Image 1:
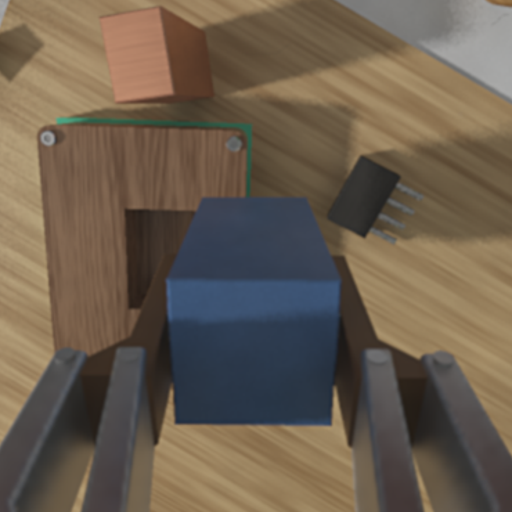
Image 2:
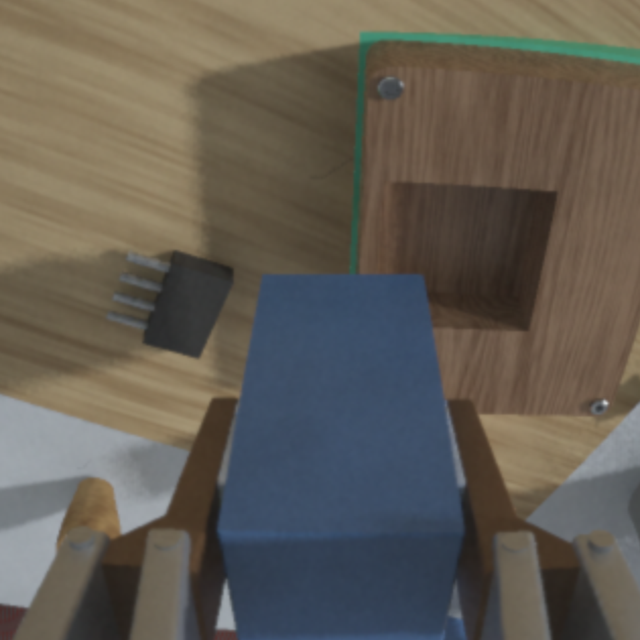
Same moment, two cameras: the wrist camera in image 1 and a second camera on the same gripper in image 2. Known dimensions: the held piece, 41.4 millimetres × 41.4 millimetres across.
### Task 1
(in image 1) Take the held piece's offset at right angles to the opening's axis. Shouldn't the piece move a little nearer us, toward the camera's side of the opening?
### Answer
No
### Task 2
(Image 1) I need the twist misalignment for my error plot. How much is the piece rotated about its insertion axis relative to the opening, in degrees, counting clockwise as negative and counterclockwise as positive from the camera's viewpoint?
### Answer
2°
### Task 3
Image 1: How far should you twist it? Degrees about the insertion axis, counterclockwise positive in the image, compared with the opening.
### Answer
-2
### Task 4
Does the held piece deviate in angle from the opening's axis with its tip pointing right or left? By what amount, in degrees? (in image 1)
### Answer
Left, 1°
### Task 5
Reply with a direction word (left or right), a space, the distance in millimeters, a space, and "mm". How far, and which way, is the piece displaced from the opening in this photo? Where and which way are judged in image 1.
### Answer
right 29.6 mm
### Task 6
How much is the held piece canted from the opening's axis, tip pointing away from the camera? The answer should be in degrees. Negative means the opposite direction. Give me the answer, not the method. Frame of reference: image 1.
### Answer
-3
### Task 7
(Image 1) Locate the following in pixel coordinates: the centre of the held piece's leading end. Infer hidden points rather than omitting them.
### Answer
(254, 246)
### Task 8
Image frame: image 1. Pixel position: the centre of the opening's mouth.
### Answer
(179, 261)
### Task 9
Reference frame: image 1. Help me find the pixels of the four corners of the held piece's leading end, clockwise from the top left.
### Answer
(203, 197), (304, 198), (301, 291), (206, 290)
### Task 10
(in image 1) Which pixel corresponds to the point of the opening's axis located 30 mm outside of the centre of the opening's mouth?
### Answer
(168, 284)
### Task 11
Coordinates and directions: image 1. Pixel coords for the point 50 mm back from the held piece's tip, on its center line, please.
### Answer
(253, 296)
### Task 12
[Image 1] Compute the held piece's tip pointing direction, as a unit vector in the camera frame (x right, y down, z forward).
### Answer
[0.01, -0.31, 0.95]
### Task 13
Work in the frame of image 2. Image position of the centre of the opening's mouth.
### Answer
(462, 261)
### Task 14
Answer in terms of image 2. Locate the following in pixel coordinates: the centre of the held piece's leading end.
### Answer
(342, 339)
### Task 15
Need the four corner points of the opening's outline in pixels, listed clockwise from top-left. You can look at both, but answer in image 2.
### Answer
(383, 181), (557, 191), (528, 331), (373, 326)
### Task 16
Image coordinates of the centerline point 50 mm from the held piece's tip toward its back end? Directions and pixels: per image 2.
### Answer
(341, 467)
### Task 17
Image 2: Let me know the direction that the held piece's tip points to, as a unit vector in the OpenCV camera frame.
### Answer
[0.01, -0.61, 0.79]
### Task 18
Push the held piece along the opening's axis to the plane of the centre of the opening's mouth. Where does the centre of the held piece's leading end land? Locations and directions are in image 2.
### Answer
(342, 298)
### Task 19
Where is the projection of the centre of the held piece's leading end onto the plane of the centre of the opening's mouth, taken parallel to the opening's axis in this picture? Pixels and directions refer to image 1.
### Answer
(254, 234)
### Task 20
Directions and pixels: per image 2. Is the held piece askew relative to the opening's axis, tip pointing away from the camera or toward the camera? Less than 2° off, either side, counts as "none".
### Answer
Away
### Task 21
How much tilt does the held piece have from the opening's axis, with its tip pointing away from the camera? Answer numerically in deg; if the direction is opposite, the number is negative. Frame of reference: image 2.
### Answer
3
